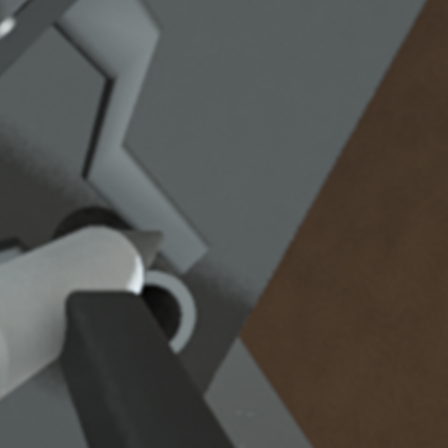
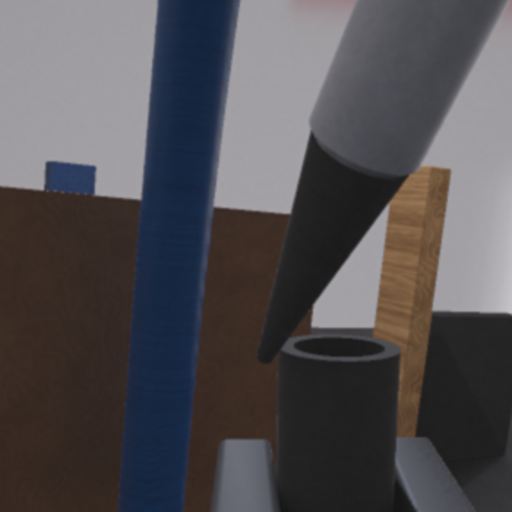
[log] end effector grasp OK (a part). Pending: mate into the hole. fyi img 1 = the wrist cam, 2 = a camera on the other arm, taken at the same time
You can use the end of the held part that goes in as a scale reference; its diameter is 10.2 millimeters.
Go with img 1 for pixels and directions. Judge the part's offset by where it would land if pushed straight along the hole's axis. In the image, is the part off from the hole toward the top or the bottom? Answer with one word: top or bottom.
top

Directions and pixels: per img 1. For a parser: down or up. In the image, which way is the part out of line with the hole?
up

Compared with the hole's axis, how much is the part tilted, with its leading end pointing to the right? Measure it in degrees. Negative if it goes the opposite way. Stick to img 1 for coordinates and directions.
+33

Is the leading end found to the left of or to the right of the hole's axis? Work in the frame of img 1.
right

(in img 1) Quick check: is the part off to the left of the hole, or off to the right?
It's off to the right.

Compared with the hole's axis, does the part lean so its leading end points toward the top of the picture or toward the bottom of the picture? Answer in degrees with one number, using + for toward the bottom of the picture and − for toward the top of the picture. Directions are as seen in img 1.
+10
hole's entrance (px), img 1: [145, 319]
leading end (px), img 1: [158, 237]
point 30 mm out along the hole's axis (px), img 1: [217, 417]
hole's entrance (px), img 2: [338, 346]
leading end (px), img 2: [264, 357]
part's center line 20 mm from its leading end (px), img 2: [327, 222]
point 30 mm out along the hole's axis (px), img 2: [346, 114]
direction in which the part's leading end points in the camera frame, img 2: [-0.32, 0.73, 0.61]
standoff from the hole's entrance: 0.7 mm
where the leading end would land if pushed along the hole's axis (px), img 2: [264, 363]
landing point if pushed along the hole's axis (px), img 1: [156, 235]
